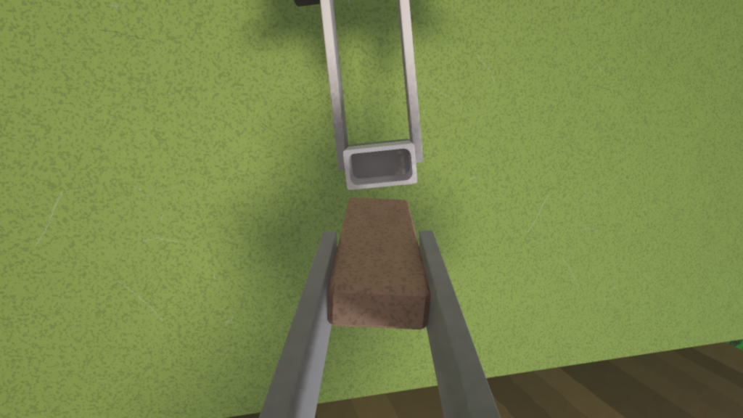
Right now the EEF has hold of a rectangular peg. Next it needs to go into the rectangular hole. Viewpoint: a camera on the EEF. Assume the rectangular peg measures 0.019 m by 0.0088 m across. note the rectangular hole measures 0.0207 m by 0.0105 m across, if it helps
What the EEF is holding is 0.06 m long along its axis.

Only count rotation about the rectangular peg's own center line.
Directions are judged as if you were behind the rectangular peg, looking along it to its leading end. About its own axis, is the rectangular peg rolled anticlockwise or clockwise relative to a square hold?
Clockwise

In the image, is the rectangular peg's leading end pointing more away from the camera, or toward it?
Away

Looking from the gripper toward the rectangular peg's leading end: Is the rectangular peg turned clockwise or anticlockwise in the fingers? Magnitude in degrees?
Clockwise, 3 degrees
